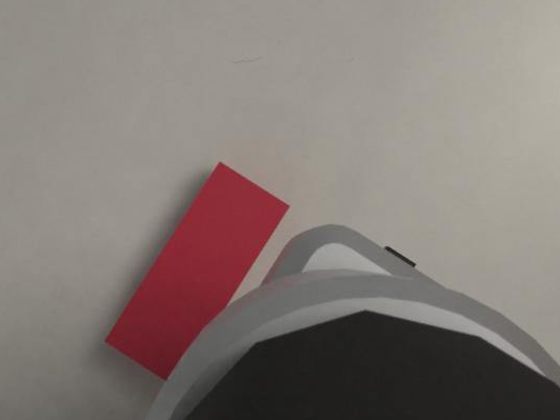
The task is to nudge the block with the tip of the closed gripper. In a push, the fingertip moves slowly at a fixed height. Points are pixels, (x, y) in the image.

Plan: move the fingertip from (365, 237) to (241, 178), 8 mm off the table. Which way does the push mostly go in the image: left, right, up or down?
left

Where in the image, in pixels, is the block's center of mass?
(199, 272)

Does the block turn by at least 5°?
Yes
